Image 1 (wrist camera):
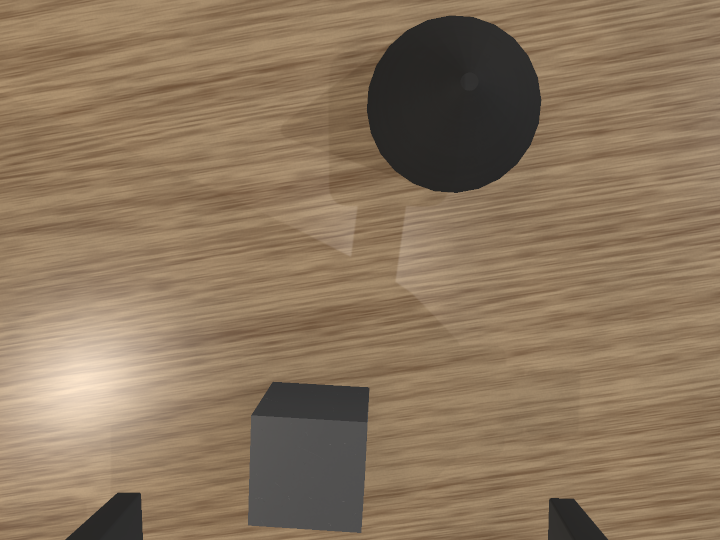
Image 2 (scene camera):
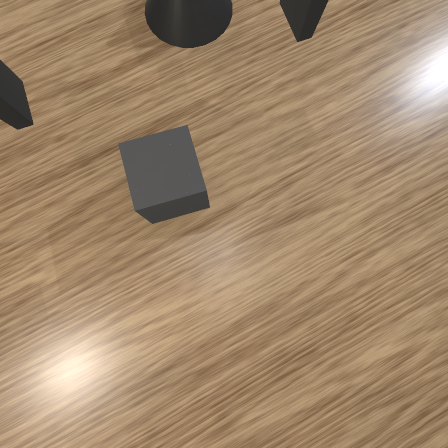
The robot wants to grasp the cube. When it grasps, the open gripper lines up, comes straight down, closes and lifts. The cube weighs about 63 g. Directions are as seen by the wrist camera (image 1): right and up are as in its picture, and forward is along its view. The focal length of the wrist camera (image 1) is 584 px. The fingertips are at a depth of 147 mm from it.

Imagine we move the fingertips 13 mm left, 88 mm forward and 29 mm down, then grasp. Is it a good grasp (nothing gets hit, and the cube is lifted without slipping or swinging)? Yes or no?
Yes
